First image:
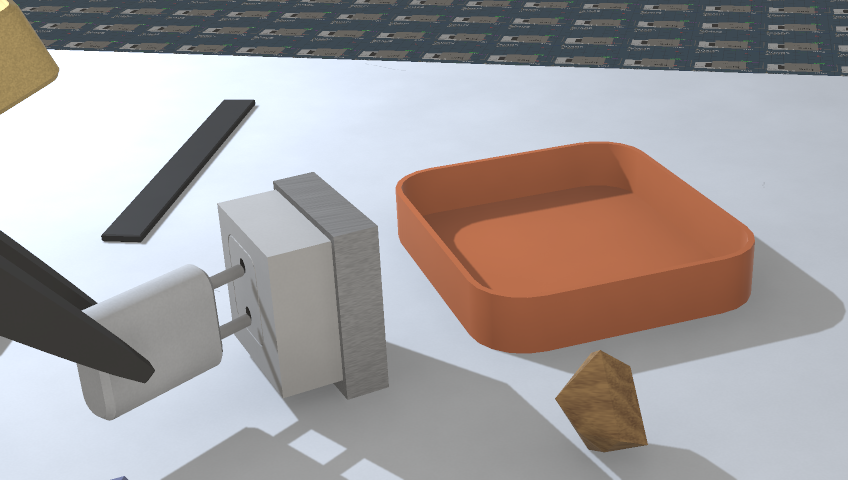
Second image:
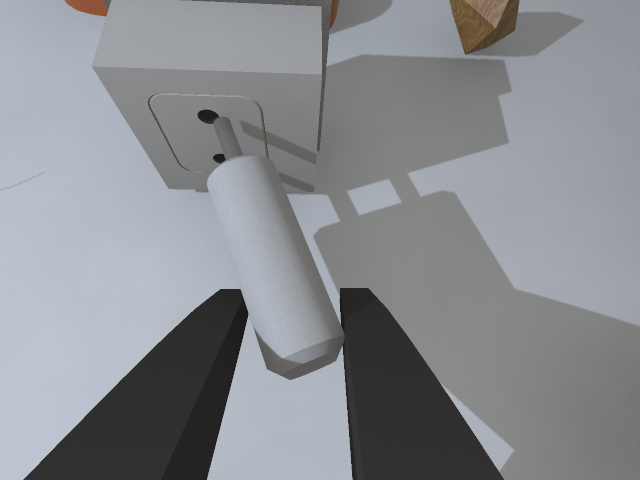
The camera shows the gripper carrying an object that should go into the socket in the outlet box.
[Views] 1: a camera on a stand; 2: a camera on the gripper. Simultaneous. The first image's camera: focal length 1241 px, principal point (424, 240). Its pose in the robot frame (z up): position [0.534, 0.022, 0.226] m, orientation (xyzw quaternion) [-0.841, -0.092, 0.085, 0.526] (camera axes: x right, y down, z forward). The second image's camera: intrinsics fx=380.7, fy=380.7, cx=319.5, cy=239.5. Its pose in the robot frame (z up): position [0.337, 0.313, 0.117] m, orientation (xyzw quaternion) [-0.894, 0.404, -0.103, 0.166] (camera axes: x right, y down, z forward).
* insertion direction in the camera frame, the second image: [0.00, -0.92, 0.38]

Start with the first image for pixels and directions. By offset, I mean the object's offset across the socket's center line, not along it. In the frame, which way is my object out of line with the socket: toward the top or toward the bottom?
bottom

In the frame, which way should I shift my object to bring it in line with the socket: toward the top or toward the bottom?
top
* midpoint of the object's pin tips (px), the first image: (244, 294)
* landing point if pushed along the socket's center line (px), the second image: (229, 139)
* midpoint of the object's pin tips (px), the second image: (229, 144)
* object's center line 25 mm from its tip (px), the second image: (257, 218)
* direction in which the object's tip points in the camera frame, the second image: [-0.37, -0.86, 0.35]
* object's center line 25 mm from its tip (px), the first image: (187, 322)

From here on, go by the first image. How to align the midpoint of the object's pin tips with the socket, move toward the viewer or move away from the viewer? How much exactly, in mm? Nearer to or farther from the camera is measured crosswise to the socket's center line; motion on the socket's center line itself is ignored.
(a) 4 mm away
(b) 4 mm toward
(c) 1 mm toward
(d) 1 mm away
a

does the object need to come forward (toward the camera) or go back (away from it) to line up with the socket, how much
back, 4 mm

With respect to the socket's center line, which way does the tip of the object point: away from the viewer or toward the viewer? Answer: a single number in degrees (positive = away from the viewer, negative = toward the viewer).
19

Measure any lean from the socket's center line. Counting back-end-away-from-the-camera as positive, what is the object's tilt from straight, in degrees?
-19 degrees
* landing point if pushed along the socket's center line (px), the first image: (249, 293)
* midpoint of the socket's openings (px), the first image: (245, 290)
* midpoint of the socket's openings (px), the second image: (216, 139)
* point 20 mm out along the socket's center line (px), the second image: (208, 202)

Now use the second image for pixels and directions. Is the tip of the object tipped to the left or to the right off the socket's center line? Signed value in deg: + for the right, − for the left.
-20

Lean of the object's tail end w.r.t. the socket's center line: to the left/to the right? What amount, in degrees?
20° right
